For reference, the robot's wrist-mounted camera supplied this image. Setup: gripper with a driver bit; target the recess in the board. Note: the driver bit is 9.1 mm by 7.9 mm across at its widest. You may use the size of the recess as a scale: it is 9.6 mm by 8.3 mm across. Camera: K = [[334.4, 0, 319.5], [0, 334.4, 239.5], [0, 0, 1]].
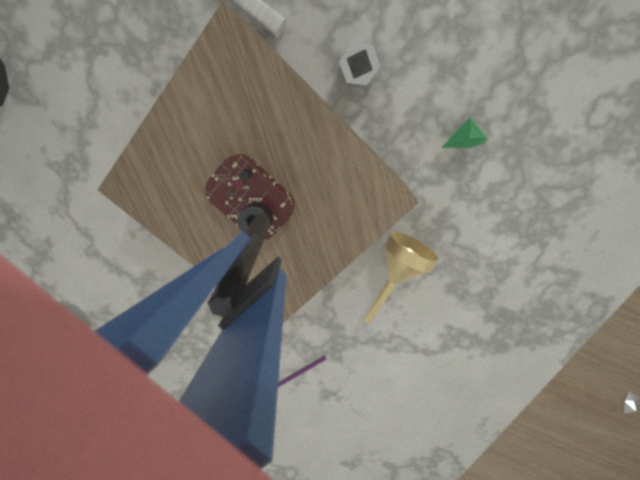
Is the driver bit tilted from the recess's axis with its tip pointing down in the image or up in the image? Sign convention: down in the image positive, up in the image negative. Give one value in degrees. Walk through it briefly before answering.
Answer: Tip at (262, 220)
50 mm back along its center line: (238, 271)
If it were straight, that would be at (230, 264)
The difference has a component of 6.4 px down in the image
At about 2.43 px/mm, that's 6.4 / 2.43 = 2.6 mm
Its rear end leans asin(2.6 / 50) = 3° that way, so its tip points up in the image
So: -3

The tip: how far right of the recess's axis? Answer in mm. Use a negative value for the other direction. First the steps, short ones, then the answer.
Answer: Tip at (262, 220), recess at (253, 222)
Gap along the axis ≈ 28.1 mm
Pushed straight in, it lands at (273, 205)
Its miss has a component of 21.6 px right
Scale that way ≈ 1.66 px/mm
Offset = 21.6 / 1.66 = 13.0 mm
So: 13.0

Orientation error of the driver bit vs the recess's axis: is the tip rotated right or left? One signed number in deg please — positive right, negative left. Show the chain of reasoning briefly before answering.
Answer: Tip at (262, 220)
50 mm back along its center line: (238, 271)
If it were straight, that would be at (230, 264)
The difference has a component of 6.9 px right
At about 2.64 px/mm, that's 6.9 / 2.64 = 2.6 mm
Its rear end leans asin(2.6 / 50) = 3° that way, so its tip points left
So: -3

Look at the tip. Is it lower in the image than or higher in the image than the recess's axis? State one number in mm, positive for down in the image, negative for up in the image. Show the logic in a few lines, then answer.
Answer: Tip at (262, 220), recess at (253, 222)
Gap along the axis ≈ 28.1 mm
Pushed straight in, it lands at (273, 205)
Its miss has a component of 17.9 px up in the image
Scale that way ≈ 1.62 px/mm
Offset = 17.9 / 1.62 = 11.0 mm
So: -11.0
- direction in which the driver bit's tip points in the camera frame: [0.02, -0.43, 0.90]
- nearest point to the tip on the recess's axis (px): (239, 240)
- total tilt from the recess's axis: 4°
